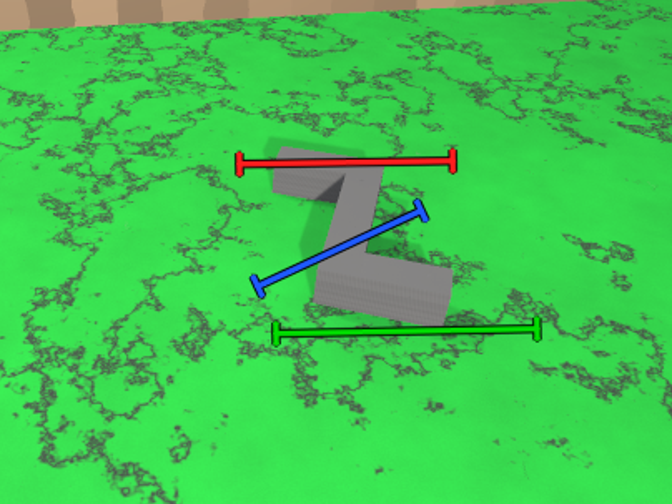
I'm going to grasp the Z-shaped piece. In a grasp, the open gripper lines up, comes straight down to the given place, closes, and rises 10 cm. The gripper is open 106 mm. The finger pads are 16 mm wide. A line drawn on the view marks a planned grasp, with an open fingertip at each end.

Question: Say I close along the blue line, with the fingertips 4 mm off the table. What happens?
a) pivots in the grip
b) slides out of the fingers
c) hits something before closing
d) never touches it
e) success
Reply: e
